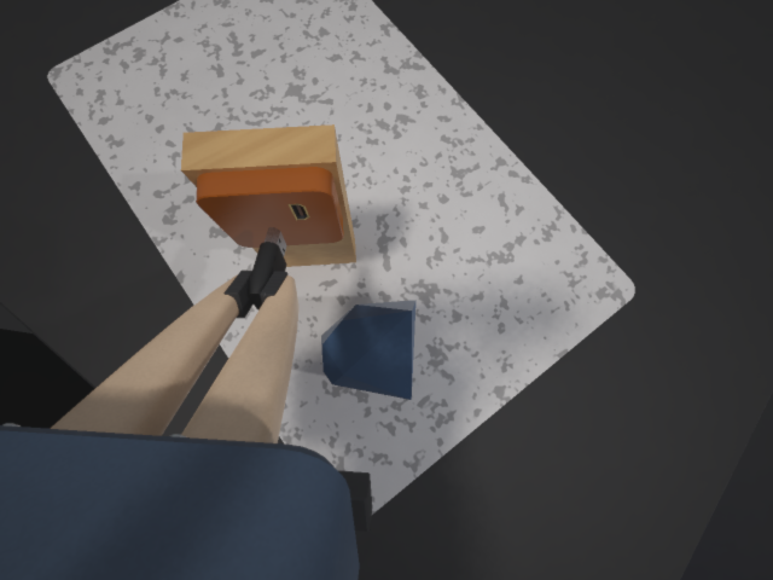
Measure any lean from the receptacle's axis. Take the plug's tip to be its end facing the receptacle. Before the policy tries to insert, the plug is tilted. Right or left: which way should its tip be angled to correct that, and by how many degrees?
Left, 12 degrees

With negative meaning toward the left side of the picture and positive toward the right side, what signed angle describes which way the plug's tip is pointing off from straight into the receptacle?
+12°

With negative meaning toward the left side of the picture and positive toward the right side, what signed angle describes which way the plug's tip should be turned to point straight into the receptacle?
-12°

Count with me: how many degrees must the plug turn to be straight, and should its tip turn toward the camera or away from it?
17 degrees, toward the camera.

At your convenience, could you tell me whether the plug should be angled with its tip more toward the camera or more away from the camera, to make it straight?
Toward

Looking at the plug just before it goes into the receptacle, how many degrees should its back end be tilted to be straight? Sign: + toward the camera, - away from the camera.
-17°

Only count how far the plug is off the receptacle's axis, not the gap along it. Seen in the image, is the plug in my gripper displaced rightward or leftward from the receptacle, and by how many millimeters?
Leftward, 9.0 mm

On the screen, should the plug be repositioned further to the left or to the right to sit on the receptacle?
It should be repositioned further to the right.

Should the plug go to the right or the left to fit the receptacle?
It should go to the right.
